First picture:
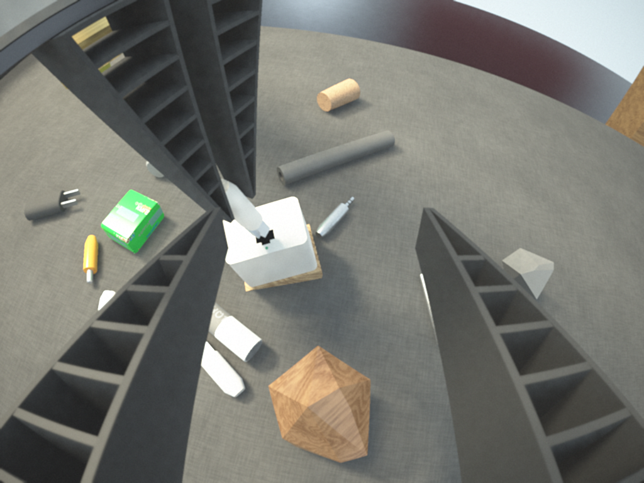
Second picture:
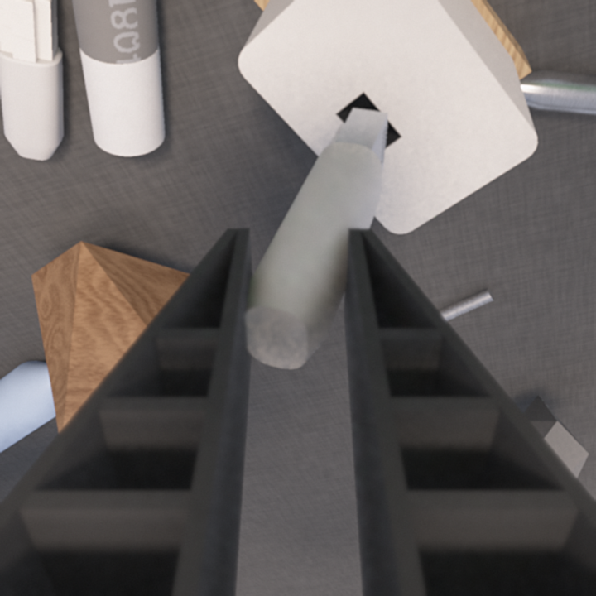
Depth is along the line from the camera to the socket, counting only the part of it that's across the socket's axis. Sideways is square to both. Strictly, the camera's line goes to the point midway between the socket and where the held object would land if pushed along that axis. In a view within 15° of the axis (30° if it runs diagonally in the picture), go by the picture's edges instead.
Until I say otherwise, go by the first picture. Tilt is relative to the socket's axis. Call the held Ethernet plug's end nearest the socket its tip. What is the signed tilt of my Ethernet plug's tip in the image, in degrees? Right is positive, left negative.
7°

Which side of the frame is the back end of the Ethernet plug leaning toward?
Left

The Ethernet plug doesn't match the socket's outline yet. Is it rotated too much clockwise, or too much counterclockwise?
It's rotated too much clockwise.

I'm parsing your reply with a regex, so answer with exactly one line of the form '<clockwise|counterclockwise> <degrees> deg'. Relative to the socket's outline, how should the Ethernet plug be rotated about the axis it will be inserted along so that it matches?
counterclockwise 43 deg

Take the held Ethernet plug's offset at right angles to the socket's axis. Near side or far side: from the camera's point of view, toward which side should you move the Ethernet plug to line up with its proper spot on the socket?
Near side

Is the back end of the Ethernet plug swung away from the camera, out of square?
No

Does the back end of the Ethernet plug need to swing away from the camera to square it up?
Yes
